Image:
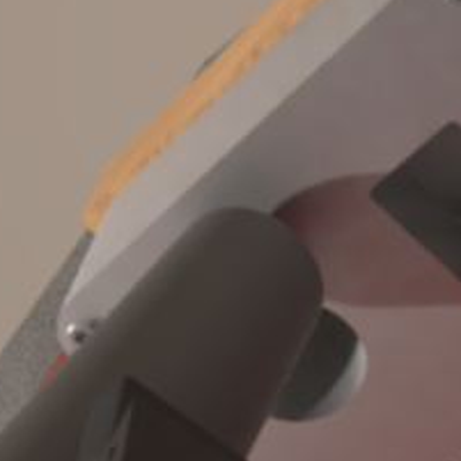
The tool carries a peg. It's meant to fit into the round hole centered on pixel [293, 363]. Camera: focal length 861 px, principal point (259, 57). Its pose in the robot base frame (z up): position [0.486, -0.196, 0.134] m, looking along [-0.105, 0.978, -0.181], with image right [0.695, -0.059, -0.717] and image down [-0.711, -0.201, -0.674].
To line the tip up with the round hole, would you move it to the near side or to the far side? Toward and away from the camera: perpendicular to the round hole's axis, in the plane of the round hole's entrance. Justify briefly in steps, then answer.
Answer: Tip at (252, 272), round hole at (293, 363)
Gap along the axis ≈ 7.0 mm
Pushed straight in, it lands at (255, 247)
Its miss has a component of 112.8 px to the near side
Scale that way ≈ 5.54 px/mm
Offset = 112.8 / 5.54 = 20.4 mm
Answer: Far side
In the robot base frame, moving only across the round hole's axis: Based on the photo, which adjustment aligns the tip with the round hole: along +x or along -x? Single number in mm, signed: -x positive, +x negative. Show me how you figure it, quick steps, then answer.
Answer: Move right ≈ 7.1 mm, along [0.65, -0.11, -0.75]
Move to the far side ≈ 20.4 mm, along [-0.74, 0.12, -0.66]
x: 7.1 × 0.65 + 20.4 × -0.74 = -10.5 mm
Answer: 10.5
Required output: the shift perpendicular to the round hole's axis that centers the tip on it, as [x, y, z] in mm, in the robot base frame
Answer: [-10.5, 1.7, -18.8]
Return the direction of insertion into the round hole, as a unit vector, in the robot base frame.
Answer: [0.16, 0.99, 0.00]
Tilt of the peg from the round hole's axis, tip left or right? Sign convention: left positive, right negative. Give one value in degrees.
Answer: -17
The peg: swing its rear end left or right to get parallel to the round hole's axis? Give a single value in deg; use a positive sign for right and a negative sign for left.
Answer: 17
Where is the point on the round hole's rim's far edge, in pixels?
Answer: (289, 421)
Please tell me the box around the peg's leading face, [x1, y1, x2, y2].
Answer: [193, 213, 313, 329]
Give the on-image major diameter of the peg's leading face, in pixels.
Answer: 130
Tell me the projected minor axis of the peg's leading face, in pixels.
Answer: 104
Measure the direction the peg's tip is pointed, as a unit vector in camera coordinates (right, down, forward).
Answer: [0.35, -0.28, 0.90]
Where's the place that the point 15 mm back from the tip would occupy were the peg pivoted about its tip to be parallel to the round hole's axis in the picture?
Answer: (245, 337)
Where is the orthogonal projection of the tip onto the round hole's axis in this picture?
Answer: (293, 393)
